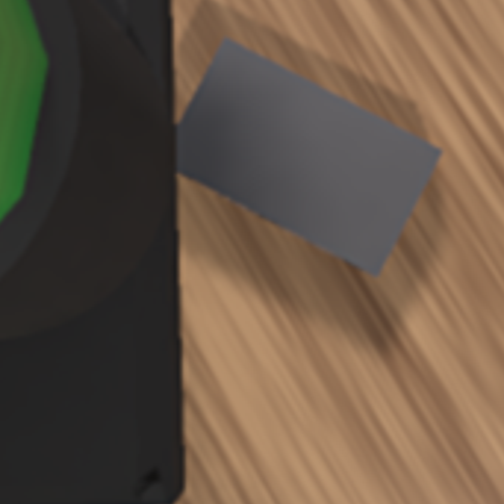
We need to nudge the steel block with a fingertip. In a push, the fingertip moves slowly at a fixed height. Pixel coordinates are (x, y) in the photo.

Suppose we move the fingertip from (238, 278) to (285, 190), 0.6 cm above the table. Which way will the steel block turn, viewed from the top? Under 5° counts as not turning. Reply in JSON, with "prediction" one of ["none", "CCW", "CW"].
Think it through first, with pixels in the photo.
In the photo, it goes mostly up.
The center of mass is at (302, 160).
The push's line passes through the center of mass.
Pushing up, through the center of mass, slides it with almost no turn.
Answer: {"prediction": "none"}
